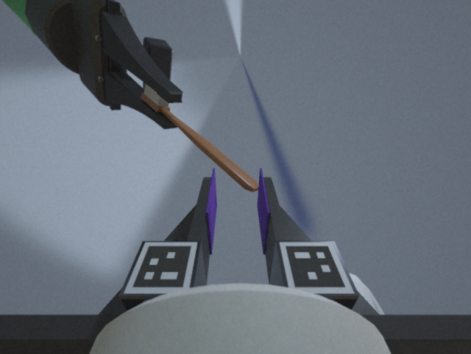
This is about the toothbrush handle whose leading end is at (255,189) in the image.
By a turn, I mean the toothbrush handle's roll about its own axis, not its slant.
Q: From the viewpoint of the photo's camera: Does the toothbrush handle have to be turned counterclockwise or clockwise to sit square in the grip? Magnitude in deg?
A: 10° counterclockwise
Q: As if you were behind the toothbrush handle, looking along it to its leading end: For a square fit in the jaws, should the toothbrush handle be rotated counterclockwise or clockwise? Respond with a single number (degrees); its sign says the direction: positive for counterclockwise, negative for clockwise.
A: -10
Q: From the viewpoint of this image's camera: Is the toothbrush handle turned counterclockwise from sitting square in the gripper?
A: no
